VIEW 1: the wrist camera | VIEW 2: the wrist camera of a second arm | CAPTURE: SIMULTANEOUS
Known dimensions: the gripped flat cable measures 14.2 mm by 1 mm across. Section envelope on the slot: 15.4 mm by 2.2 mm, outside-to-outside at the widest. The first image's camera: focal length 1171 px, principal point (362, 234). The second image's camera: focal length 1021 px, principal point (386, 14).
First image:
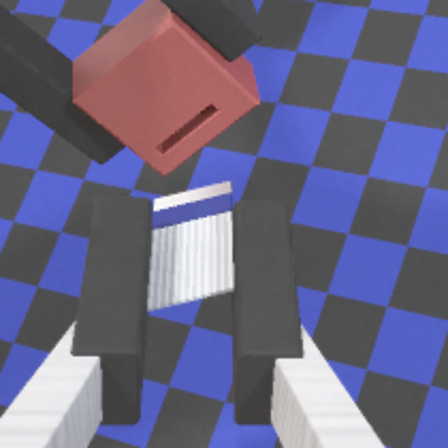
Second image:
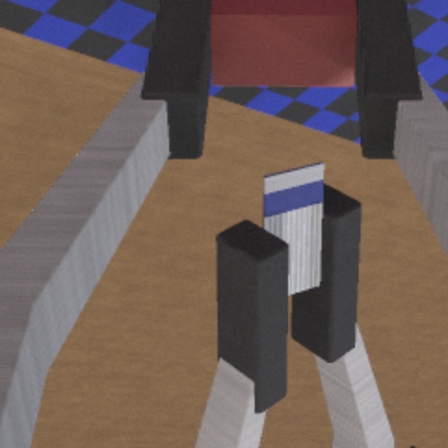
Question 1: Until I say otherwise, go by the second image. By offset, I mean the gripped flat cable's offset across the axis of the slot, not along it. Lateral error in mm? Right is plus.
4.1 mm

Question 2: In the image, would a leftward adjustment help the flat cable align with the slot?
Yes

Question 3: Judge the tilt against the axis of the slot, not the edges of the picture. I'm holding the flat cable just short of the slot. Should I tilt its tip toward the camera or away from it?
Toward the camera.

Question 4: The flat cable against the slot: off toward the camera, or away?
toward the camera

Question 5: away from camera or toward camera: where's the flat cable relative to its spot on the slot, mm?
toward camera, 5.7 mm
